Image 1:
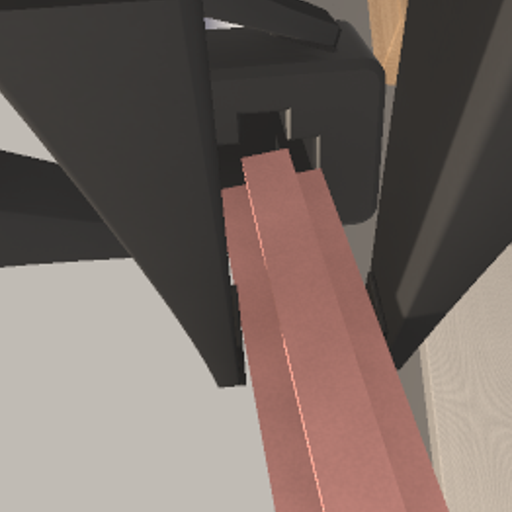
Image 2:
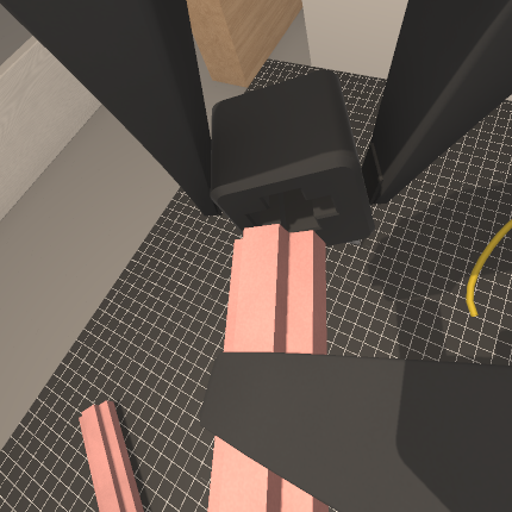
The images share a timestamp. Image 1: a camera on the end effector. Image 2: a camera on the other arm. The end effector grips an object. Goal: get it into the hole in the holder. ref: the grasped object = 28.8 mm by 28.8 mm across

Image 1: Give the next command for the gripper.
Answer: Swing the object's tail end 8.7 deg nearer to the camera, pivoting on its leading end. Roll it 6.7 deg clockwise, as seen from its tail end. Shift the object 5.9 mm nearer to the camera. Then guide it straight in.

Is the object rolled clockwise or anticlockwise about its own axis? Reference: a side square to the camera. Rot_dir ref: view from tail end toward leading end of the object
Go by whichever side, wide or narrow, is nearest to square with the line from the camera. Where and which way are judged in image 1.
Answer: clockwise

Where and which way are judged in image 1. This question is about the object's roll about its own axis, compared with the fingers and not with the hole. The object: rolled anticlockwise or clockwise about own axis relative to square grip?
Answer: anticlockwise

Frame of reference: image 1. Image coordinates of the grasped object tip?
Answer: (271, 198)

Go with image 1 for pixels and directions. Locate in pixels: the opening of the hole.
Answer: (265, 164)

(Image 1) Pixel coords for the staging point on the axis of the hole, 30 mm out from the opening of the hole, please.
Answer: (277, 216)

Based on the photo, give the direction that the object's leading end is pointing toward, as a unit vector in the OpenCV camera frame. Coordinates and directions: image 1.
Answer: [-0.16, -0.74, 0.66]

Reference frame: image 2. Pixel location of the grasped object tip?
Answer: (279, 241)

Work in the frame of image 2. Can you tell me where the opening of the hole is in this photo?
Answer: (292, 214)

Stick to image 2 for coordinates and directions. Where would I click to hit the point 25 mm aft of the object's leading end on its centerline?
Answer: (276, 315)

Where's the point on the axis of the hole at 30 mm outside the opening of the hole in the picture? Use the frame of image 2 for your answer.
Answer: (302, 297)

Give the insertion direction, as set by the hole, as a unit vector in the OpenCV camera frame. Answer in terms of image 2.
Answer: [-0.06, -0.83, 0.55]

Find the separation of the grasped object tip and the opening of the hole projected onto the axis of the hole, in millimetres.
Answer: 9.0

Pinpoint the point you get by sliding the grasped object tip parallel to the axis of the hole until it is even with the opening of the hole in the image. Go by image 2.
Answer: (277, 218)

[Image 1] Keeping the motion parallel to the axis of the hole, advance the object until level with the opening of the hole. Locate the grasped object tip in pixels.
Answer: (268, 183)

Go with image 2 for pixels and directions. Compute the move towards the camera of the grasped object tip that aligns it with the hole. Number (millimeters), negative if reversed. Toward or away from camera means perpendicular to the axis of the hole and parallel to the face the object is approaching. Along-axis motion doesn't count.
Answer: 2.0
